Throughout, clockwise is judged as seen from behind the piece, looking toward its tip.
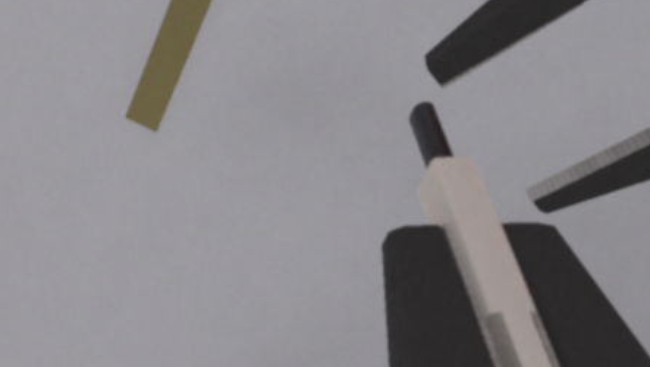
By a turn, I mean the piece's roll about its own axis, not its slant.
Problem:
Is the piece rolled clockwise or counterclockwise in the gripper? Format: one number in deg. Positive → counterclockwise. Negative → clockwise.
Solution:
0
